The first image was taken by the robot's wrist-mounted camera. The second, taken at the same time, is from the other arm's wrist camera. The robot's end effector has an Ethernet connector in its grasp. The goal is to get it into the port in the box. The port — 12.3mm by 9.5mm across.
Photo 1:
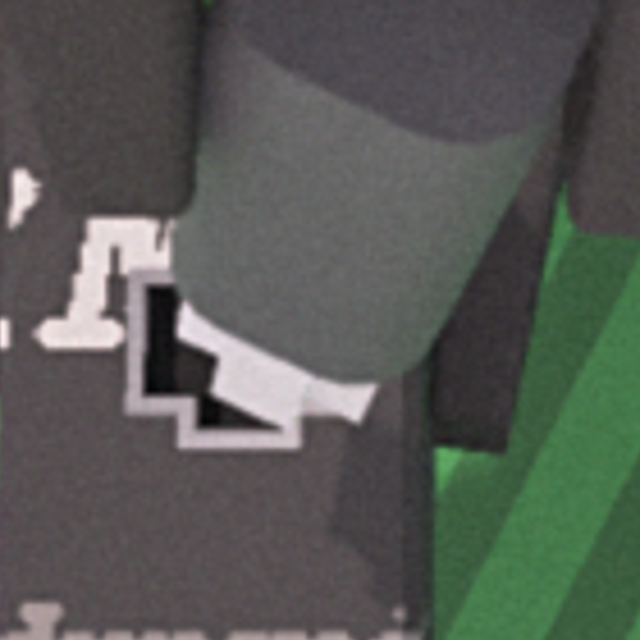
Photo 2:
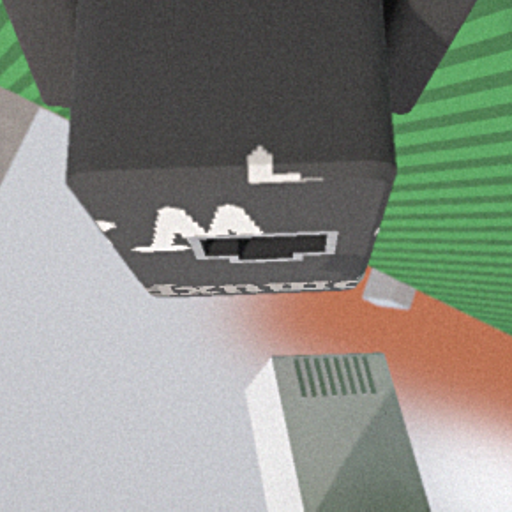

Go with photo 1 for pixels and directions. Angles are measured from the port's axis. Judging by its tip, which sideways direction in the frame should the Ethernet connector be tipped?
Right

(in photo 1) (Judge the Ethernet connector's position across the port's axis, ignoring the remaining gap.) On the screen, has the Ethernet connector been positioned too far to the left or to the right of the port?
It has been positioned too far to the right.

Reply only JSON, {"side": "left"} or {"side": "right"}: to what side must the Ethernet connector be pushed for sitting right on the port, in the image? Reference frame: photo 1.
{"side": "left"}

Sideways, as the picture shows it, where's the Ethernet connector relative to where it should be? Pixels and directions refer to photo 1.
Too far right

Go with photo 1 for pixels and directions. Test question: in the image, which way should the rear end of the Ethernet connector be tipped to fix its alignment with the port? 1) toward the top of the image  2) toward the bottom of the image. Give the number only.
2

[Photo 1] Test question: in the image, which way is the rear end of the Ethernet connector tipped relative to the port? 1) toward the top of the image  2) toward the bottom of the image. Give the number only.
1

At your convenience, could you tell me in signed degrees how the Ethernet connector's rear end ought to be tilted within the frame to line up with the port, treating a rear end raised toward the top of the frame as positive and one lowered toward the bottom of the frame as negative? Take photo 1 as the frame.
-15°

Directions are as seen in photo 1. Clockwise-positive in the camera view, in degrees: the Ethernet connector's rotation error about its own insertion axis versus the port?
25°

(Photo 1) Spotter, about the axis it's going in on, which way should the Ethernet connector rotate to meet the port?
Counterclockwise

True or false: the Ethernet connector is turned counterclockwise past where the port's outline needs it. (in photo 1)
False
